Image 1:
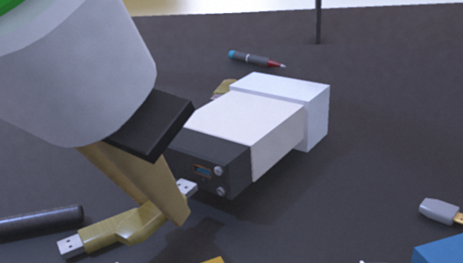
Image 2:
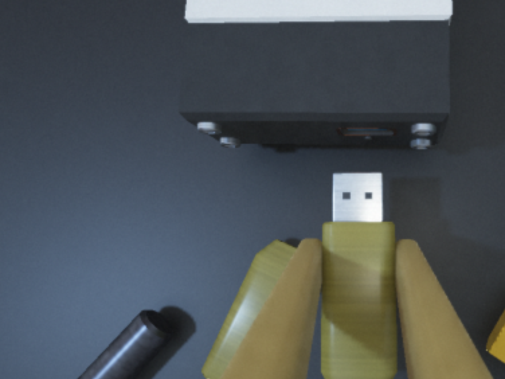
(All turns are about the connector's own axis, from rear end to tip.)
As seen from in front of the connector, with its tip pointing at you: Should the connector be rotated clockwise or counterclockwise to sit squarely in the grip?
Counterclockwise
